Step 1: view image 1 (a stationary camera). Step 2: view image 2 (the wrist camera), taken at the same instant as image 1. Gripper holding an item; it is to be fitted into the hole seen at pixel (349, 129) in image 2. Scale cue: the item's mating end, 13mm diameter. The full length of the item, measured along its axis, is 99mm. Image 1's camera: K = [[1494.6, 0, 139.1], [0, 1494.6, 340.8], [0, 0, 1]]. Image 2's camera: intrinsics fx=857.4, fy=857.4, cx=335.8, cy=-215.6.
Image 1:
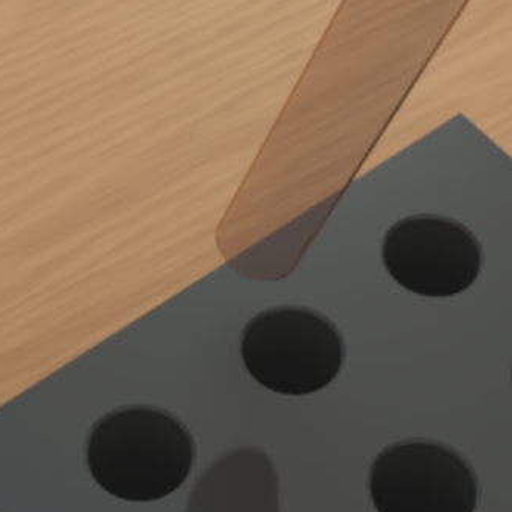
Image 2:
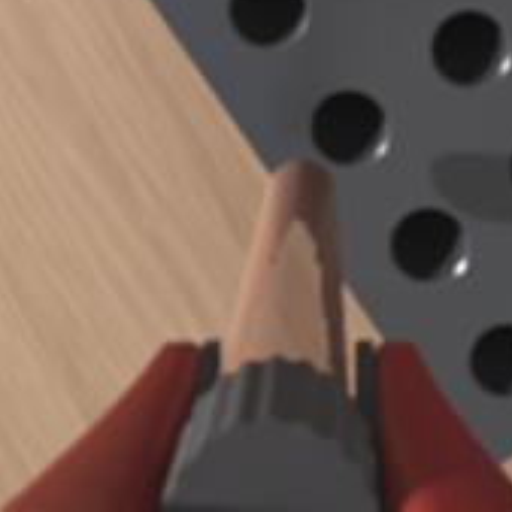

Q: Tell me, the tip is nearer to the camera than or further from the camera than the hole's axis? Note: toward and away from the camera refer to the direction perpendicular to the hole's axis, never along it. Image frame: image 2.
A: Further
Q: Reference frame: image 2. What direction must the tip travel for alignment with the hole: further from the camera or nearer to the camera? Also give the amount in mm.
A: 6.0 mm nearer
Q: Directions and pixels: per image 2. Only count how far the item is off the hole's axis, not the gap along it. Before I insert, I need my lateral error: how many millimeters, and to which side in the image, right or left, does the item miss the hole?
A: 8.8 mm, left
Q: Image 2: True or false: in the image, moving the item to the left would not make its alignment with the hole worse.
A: False
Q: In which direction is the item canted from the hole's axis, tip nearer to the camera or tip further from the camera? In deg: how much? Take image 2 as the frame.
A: 15° further
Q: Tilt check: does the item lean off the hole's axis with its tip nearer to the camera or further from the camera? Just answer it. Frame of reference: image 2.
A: Further
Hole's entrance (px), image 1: (292, 349)
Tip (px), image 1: (255, 247)
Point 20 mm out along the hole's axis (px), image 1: (306, 275)
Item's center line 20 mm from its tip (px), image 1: (305, 164)
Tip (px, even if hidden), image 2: (302, 195)
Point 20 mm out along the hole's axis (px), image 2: (351, 179)
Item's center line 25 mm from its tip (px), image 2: (298, 236)
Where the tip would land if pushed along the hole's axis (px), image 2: (304, 157)
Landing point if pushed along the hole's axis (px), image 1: (248, 302)
